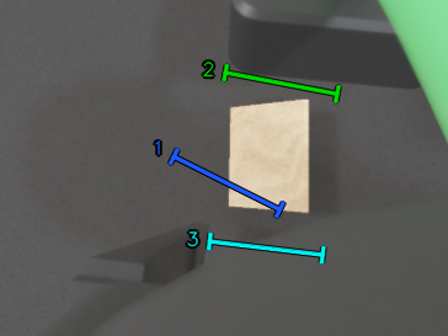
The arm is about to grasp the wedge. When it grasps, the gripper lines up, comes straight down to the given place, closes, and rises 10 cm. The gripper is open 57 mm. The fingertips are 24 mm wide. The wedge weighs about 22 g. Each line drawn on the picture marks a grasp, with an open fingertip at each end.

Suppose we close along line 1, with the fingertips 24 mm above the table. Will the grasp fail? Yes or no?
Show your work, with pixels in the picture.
Open fingertips: (173, 156) and (279, 209)
Way in: a finger hits the wedge at (303, 193).
Answer: Yes
